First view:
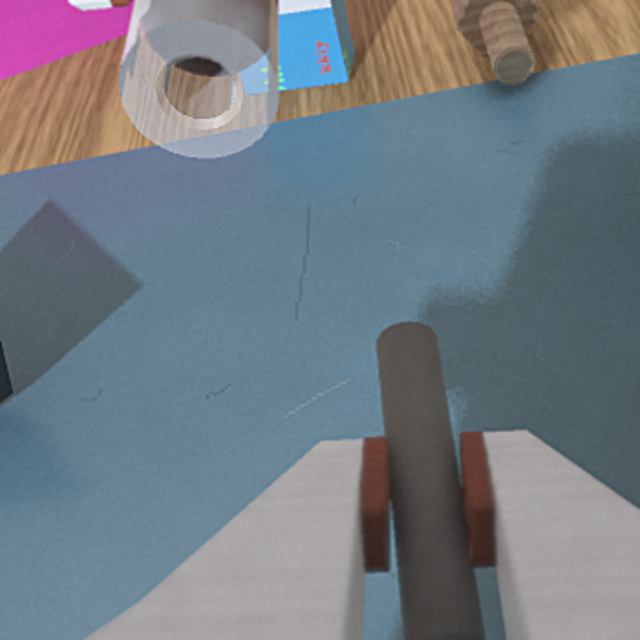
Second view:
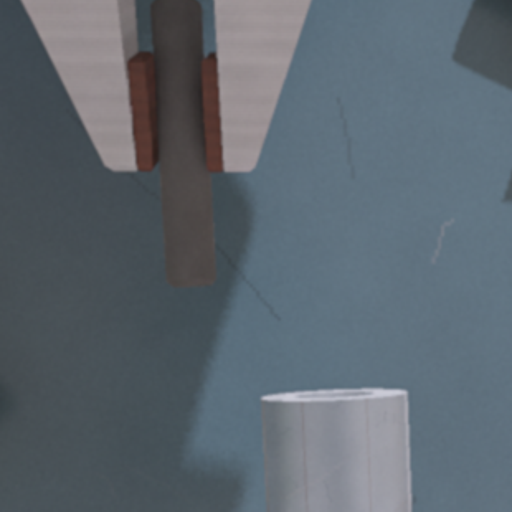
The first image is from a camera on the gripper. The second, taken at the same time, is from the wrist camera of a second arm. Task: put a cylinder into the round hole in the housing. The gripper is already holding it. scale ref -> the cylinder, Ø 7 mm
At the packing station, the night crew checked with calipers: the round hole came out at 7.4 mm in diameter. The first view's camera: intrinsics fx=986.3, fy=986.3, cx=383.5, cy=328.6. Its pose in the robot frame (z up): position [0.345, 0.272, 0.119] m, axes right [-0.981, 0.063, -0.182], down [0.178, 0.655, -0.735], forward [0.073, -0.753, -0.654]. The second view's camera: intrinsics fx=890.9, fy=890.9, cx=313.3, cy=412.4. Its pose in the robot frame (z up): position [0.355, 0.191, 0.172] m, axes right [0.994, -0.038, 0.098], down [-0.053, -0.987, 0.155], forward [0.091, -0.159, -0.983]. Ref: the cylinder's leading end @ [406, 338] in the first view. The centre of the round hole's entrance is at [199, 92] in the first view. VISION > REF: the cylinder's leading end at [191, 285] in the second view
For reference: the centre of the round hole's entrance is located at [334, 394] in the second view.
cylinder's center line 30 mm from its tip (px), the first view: [436, 574]
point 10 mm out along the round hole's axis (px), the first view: [193, 148]
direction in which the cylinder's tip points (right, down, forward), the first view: [-0.08, -0.71, 0.70]
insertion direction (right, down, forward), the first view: [-0.08, -0.71, 0.70]
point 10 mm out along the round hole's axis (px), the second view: [330, 305]
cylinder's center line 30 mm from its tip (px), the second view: [179, 64]
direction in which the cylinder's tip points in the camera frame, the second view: [0.04, 1.00, 0.09]
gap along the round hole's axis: 14.4 mm
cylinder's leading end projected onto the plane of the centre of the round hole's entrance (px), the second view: [197, 388]
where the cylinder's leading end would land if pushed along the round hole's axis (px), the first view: [395, 254]
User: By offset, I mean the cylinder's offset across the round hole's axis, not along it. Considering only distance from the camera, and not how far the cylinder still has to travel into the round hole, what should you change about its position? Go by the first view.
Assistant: Move it closer to the camera
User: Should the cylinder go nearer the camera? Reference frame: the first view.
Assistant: Yes
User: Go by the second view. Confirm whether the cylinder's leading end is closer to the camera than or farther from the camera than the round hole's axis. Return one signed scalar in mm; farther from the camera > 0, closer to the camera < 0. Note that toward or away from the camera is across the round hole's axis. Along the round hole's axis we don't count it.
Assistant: 26.4
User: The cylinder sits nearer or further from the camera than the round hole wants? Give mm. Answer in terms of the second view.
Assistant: Further, 26.4 mm.
